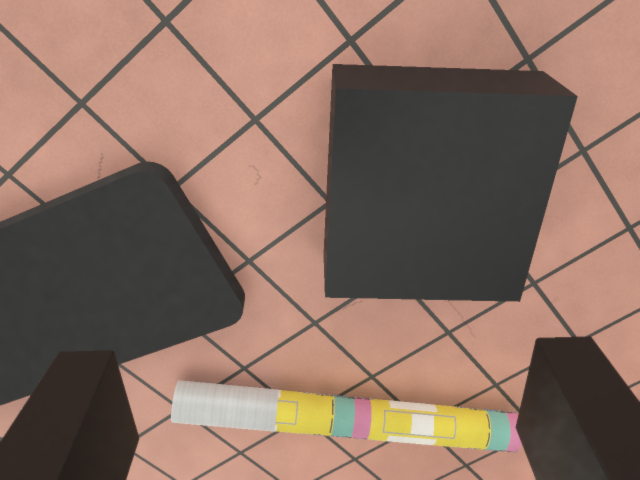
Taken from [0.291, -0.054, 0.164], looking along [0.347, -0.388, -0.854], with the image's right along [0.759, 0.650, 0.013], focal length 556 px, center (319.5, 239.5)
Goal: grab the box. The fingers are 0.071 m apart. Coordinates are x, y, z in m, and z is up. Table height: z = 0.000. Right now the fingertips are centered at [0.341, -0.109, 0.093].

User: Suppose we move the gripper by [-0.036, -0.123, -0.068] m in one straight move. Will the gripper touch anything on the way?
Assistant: No.

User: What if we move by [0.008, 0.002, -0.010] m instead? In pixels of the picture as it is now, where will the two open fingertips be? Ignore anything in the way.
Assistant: [184, 370] and [543, 360]

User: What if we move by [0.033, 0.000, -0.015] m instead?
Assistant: [276, 413] and [596, 404]

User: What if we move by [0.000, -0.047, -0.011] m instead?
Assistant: [34, 474] and [344, 465]

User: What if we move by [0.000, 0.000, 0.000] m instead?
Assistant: [127, 399] and [525, 387]
